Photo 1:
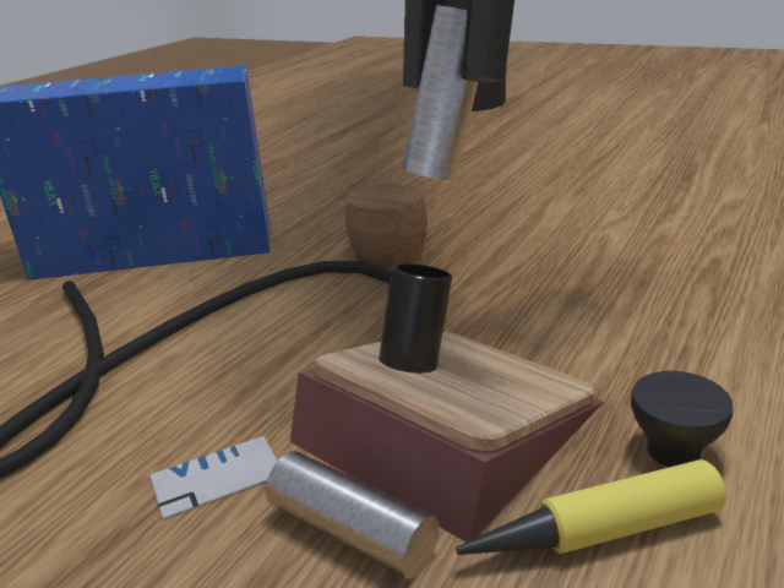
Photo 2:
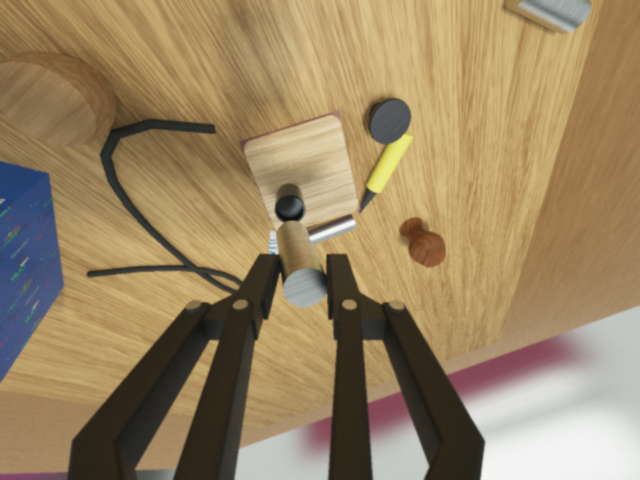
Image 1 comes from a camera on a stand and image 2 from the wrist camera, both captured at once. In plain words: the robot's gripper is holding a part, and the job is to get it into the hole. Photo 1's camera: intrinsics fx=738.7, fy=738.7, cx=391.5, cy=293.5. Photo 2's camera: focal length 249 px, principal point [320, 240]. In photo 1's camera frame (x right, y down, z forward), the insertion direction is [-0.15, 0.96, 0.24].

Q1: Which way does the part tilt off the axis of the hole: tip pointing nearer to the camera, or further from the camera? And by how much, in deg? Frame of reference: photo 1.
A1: 3° further
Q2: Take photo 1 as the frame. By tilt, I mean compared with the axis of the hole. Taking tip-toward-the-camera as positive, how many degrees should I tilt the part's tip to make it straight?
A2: 3 degrees
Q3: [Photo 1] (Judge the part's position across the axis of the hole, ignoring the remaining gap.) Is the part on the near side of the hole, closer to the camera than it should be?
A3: Yes
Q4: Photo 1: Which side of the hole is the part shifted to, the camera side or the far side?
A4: The camera side, 2.5 mm.
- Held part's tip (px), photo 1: [429, 173]
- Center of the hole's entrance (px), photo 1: [422, 270]
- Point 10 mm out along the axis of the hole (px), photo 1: [426, 243]
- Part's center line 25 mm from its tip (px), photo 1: [445, 98]
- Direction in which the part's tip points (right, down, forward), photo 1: [-0.20, 0.93, 0.30]
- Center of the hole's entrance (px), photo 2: [290, 210]
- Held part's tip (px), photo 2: [291, 235]
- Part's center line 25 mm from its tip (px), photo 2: [297, 255]
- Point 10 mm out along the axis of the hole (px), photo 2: [290, 215]
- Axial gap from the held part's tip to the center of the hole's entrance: 34.2 mm
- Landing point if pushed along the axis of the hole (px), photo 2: [290, 215]
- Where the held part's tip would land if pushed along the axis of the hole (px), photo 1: [413, 270]
